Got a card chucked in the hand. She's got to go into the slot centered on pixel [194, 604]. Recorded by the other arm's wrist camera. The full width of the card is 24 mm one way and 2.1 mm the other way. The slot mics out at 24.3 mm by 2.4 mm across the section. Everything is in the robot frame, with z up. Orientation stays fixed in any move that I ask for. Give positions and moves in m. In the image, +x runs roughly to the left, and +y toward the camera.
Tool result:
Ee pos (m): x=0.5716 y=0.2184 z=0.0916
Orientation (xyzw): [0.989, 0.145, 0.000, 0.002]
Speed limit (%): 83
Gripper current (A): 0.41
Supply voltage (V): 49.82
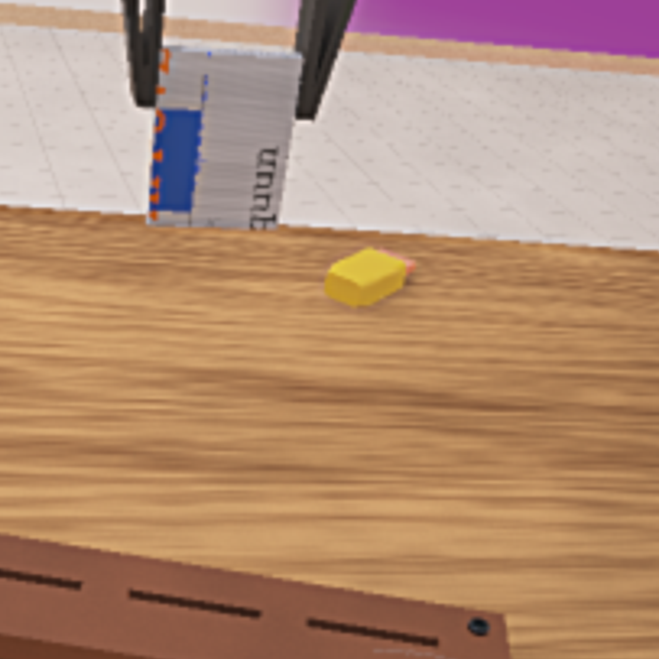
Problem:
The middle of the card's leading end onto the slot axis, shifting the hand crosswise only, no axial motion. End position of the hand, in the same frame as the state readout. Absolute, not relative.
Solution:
x=0.5641 y=0.2559 z=0.0916
